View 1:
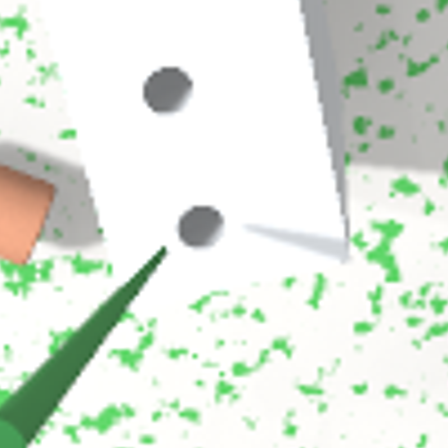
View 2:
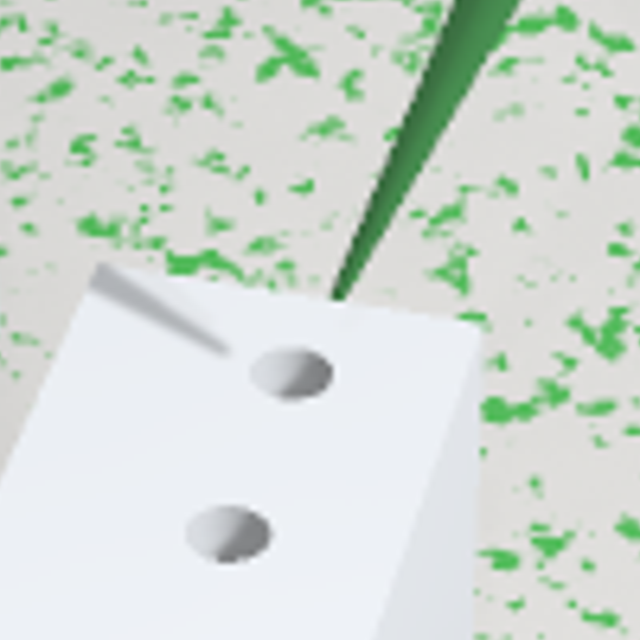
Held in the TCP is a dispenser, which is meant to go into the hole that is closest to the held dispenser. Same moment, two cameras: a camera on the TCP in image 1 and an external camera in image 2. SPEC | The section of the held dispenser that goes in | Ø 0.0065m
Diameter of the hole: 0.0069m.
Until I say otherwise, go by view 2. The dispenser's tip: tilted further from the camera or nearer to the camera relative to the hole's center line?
further

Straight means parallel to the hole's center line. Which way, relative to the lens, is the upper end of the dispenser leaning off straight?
Toward the lens

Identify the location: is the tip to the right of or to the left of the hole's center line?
right

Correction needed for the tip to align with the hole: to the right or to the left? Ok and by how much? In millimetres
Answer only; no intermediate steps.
left, 3.7 mm

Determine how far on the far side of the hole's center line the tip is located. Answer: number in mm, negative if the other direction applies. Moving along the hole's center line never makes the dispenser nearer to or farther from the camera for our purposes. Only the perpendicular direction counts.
-3.4

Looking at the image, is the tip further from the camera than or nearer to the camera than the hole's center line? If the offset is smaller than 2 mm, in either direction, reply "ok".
nearer
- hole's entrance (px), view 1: (201, 227)
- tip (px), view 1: (163, 250)
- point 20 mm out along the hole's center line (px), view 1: (195, 288)
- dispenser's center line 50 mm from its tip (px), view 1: (6, 434)
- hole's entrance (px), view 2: (291, 373)
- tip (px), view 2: (338, 295)
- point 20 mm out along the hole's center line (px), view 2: (293, 176)
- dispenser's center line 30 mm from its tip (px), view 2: (472, 29)
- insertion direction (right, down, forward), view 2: [0.03, 0.81, 0.58]
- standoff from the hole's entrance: 10.7 mm
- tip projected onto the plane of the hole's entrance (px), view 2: (336, 400)
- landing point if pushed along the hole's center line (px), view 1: (167, 219)
